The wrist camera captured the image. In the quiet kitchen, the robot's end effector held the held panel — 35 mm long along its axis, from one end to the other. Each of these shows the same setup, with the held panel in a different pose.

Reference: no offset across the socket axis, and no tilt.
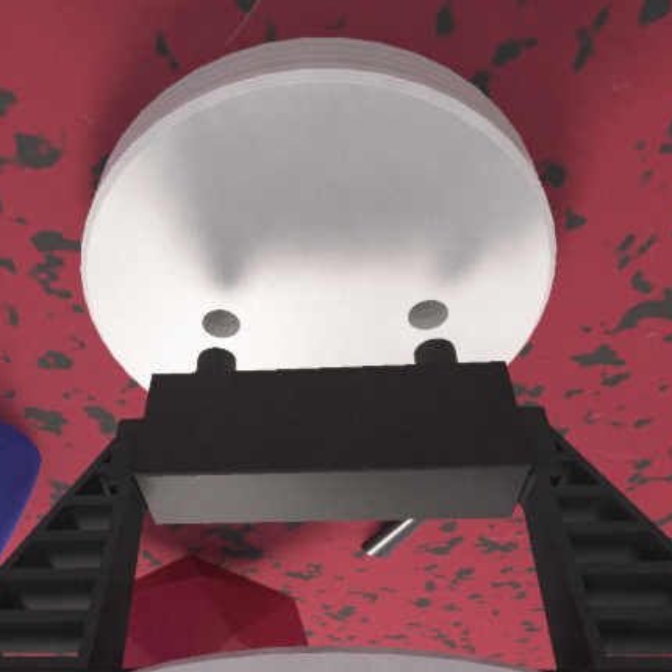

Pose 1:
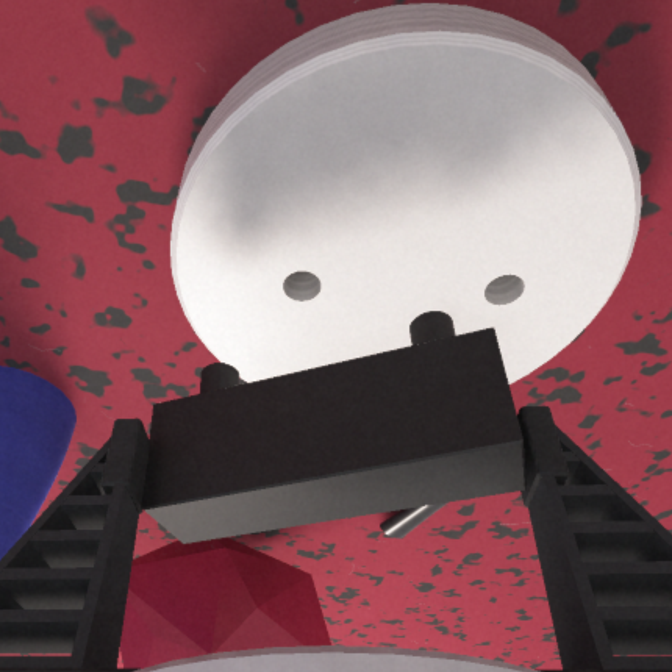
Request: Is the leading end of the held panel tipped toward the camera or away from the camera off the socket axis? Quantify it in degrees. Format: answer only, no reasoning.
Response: Toward, 4.6 deg

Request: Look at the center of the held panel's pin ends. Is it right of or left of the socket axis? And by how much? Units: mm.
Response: Left, 18.6 mm
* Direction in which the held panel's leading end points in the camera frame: [0.00, -0.83, 0.55]
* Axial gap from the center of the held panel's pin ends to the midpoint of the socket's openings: 19.1 mm

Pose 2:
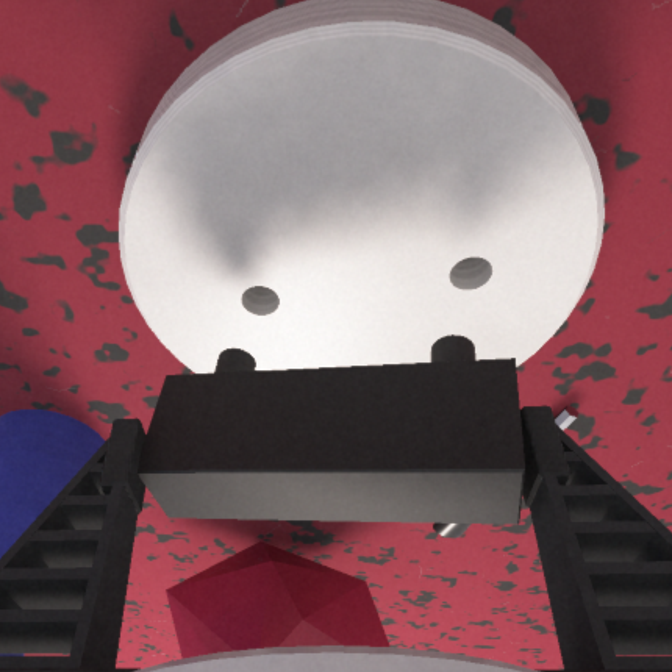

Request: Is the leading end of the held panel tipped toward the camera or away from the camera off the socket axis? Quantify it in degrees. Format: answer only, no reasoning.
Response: Toward, 0.5 deg

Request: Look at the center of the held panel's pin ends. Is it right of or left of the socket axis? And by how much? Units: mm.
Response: Left, 4.7 mm
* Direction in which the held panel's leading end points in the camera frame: [0.16, -0.80, 0.59]
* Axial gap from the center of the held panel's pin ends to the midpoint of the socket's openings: 15.1 mm

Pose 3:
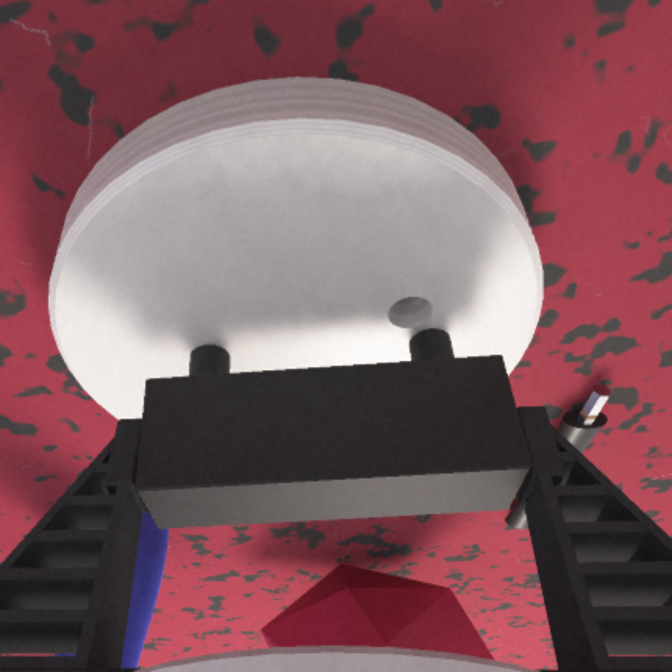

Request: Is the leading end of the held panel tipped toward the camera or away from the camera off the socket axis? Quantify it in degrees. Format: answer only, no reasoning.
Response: Toward, 2.3 deg

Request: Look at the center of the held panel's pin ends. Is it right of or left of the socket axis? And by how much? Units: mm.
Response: Right, 2.2 mm
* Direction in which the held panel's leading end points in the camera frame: [-0.02, -0.85, 0.53]
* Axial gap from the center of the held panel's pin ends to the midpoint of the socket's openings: 0.8 mm

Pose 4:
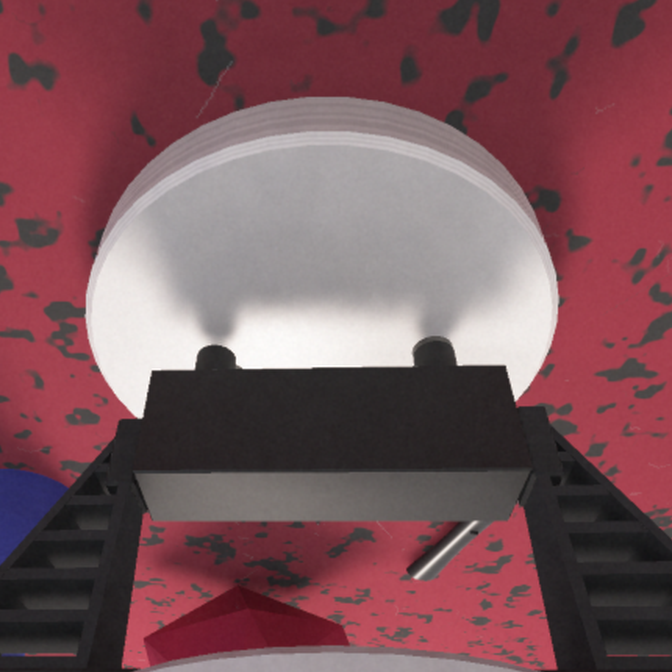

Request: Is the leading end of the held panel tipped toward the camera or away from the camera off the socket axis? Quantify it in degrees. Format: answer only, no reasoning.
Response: Toward, 0.4 deg

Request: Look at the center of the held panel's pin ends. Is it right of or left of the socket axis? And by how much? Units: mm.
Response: Left, 0.7 mm
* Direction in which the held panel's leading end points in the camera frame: [0.03, -0.79, 0.61]
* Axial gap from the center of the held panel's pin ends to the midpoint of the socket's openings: 3.5 mm

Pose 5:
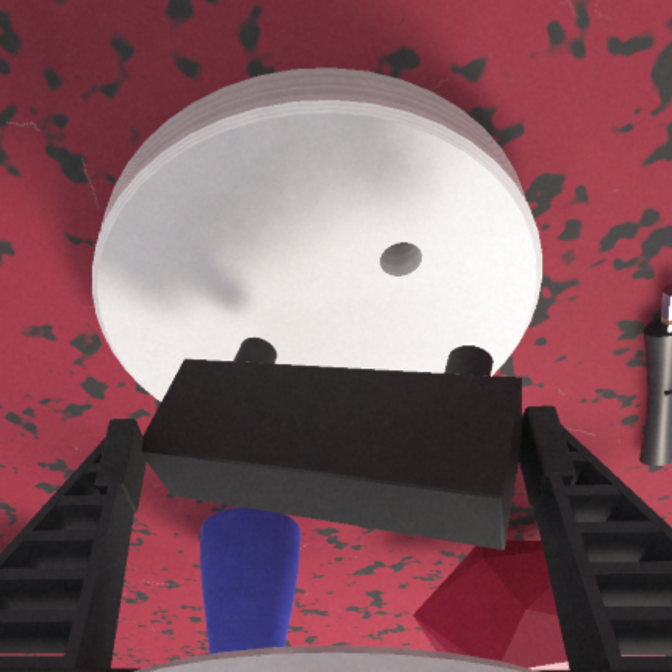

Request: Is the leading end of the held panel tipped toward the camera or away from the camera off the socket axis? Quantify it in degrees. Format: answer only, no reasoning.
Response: Toward, 1.5 deg

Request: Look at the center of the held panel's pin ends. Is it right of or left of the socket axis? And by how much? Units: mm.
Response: Right, 6.2 mm
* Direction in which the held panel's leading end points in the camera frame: [0.33, -0.79, 0.51]
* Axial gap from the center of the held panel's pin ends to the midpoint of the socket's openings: 15.4 mm

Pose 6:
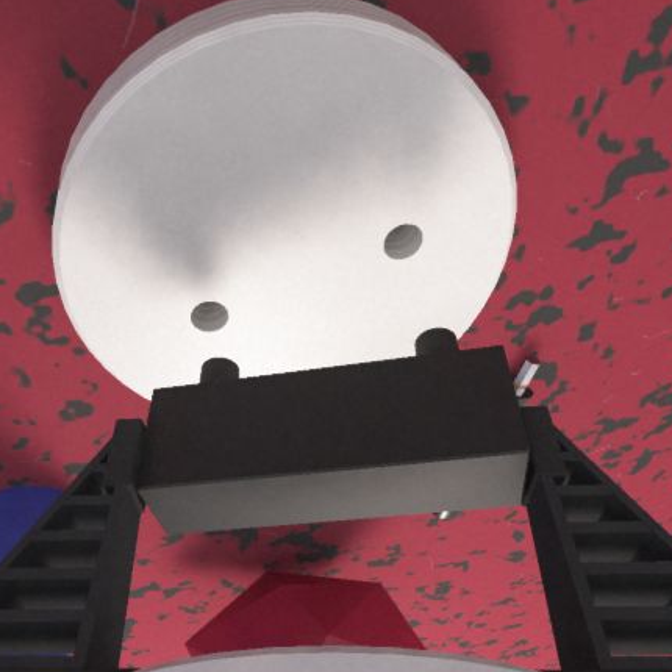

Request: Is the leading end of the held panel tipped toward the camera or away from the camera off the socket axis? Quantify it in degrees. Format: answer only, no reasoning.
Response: Toward, 1.5 deg
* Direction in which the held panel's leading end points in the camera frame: [0.03, -0.79, 0.61]
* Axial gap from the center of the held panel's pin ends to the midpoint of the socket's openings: 17.7 mm

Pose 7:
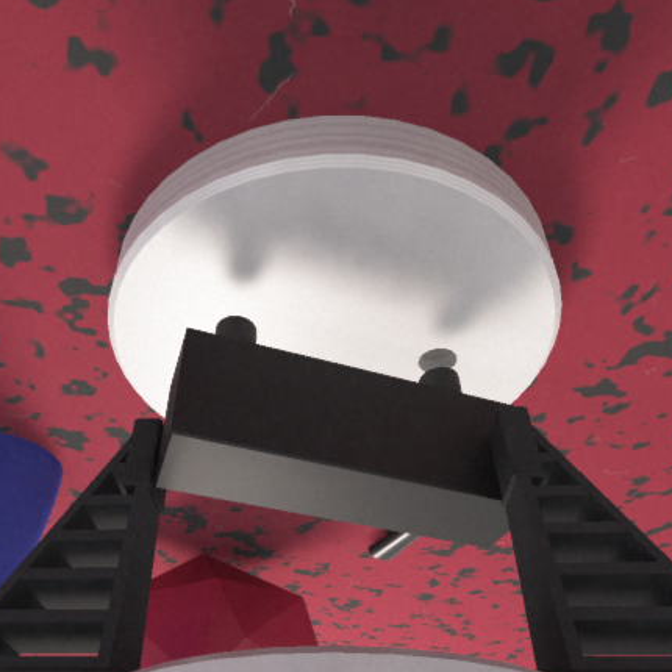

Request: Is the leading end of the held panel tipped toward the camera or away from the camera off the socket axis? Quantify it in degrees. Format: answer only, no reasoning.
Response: Away, 3.2 deg

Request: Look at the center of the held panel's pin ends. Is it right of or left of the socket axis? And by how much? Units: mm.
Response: Right, 0.8 mm
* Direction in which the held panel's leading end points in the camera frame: [0.03, -0.79, 0.61]
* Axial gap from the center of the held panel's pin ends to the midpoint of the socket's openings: 7.5 mm
